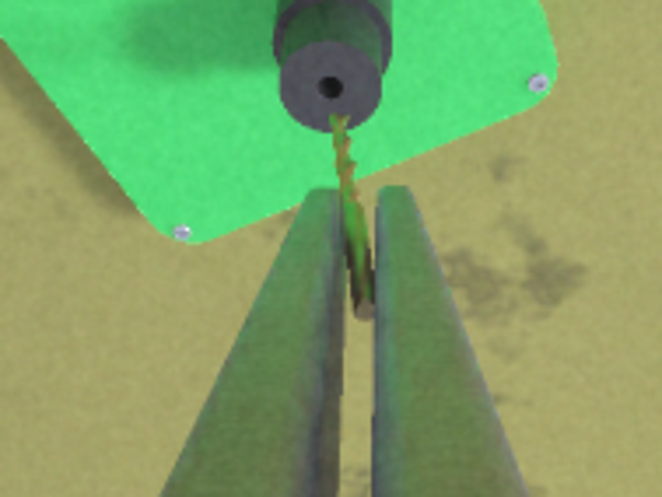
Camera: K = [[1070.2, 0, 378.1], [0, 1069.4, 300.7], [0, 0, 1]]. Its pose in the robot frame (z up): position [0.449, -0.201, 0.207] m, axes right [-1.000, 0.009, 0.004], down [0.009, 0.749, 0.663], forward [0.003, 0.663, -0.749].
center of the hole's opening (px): [330, 88]
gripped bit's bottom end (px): [339, 117]
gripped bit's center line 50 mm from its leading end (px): [363, 286]
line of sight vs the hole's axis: 30.3°
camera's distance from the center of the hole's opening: 18.8 cm
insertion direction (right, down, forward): [0.00, -0.66, 0.75]
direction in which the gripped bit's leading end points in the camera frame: [-0.09, -0.56, 0.82]
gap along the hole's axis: 11.5 mm
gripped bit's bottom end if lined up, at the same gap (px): [328, 124]
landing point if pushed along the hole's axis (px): [341, 81]

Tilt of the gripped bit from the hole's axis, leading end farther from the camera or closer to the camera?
farther

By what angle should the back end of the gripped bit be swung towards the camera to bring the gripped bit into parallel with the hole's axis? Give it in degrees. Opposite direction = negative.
-7.4

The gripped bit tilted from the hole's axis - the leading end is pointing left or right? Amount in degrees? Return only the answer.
left, 4.4°

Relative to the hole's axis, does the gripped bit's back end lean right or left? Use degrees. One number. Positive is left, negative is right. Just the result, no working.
-4.4

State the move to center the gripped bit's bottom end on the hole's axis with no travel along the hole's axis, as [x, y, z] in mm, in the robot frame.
[1.9, 1.3, 0.0]

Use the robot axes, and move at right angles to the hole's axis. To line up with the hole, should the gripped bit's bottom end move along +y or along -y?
+y

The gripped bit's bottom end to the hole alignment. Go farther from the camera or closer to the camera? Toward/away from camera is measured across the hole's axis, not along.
farther

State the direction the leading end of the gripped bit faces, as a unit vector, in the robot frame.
[0.09, 0.12, -0.99]

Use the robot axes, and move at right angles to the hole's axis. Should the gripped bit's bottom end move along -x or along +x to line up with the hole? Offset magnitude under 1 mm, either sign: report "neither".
+x

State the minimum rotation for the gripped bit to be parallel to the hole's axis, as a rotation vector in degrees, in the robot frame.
[-7, 5, 0]
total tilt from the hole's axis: 8.6°
